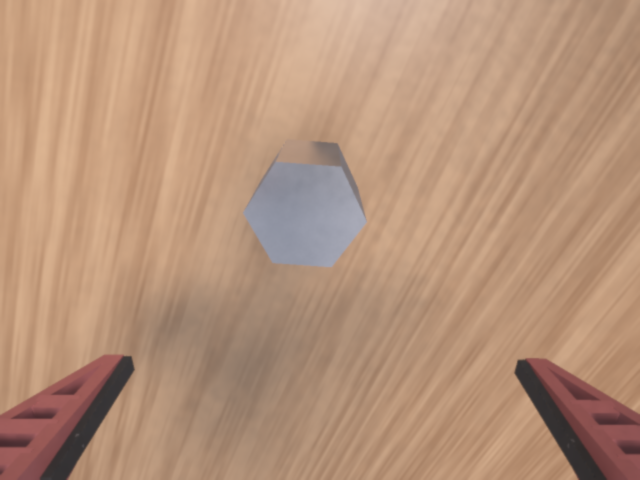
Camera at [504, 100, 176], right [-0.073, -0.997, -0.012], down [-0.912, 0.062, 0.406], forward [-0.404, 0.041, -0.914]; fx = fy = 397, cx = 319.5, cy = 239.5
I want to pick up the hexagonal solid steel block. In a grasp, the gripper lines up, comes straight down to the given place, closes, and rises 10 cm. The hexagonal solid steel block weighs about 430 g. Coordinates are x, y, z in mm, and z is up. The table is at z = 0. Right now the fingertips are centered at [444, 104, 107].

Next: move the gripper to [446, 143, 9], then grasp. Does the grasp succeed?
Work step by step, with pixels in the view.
Open fingertips: [144, 213] and [331, 214]
Their height above the table: 9 mm
Way in: a finger hits the hexagonal solid steel block at [334, 242].
Answer: No
